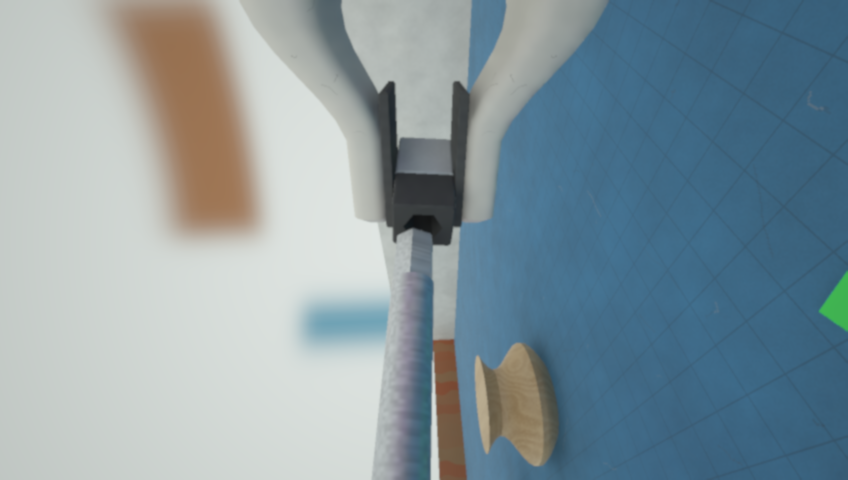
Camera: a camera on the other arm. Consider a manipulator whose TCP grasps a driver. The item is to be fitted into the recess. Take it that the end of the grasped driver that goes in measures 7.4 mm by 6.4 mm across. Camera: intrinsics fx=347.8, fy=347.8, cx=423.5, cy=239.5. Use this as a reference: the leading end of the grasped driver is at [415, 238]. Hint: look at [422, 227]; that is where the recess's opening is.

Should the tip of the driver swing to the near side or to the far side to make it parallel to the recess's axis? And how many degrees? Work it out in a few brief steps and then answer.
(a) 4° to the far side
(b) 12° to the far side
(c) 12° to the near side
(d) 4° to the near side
If it were straight, the driver would be seen about 47° from end-on
It's seen about 51° from end-on
Its back end leans 51 - 47 = 4° to the far side, so its tip points to the near side
So: a
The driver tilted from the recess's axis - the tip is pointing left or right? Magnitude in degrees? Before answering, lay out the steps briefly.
Tip at [415, 238]
30 mm back along its center line: [405, 407]
If it were straight, that would be at [408, 402]
The difference has a component of 3.3 px left
At about 7.32 px/mm, that's 3.3 / 7.32 = 0.5 mm
Its back end leans asin(0.5 / 30) = 1° that way, so its tip points right
So: right, 1°
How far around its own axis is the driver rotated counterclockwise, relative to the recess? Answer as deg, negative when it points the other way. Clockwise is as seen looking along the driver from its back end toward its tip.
-21
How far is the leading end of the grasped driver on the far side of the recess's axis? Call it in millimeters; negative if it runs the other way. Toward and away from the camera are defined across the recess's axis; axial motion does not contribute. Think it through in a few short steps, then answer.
Tip at [415, 238], recess at [422, 227]
Gap along the axis ≈ 1.8 mm
Pushed straight in, it lands at [415, 232]
Its miss has a component of 5.0 px to the far side
Scale that way ≈ 3.6 px/mm
Offset = 5.0 / 3.6 = 1.4 mm
So: 1.4
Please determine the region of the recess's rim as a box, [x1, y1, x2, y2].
[404, 214, 441, 239]
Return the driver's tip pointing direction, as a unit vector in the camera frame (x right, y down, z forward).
[0.03, -0.78, 0.62]
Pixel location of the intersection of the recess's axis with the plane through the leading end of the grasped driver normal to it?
[422, 234]
